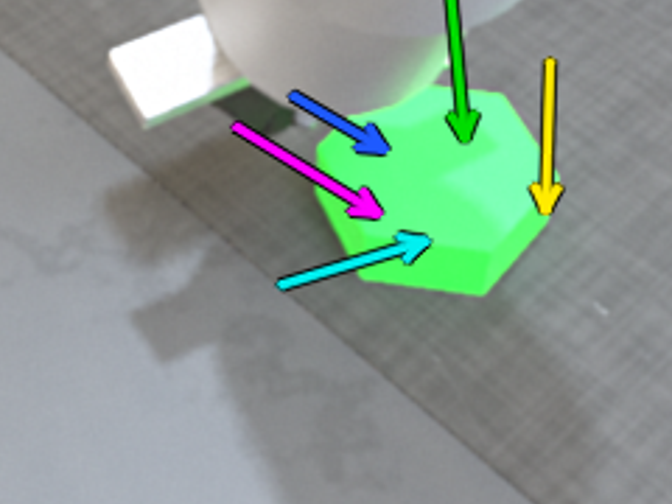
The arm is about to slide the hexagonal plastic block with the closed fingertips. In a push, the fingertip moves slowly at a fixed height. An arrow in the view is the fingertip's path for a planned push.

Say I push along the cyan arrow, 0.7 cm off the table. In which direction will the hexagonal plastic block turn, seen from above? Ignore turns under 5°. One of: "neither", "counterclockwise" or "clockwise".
counterclockwise

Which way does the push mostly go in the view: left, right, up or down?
right

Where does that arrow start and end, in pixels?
From (281, 284) to (424, 241)
